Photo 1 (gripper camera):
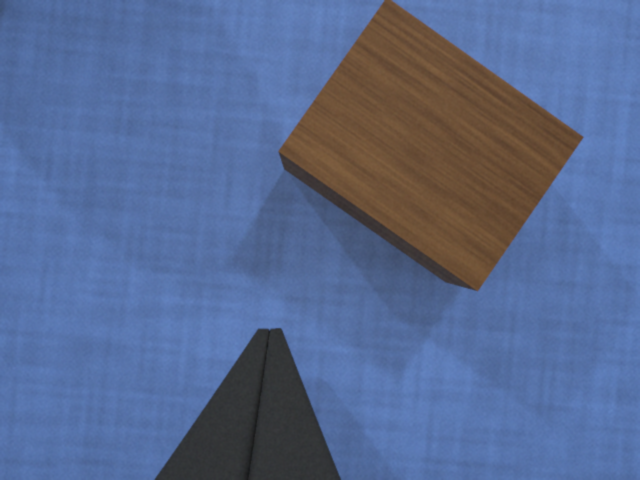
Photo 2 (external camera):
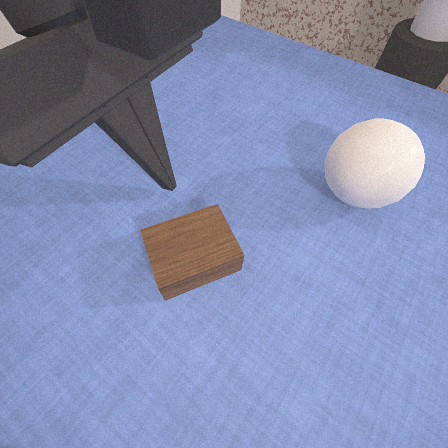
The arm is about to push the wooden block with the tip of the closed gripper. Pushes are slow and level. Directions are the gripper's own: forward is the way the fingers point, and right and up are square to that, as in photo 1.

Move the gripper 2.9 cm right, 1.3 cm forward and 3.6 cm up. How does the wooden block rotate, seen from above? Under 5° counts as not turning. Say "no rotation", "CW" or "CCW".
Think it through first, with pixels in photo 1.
The push goes from (270, 345) to (382, 197).
In photo 1, it goes mostly up.
The center of mass is at (419, 154). Projected to the push's height, it's at (414, 158).
The push's line passes through the center of mass.
Pushing up, through the center of mass, slides it with almost no turn.
Answer: no rotation
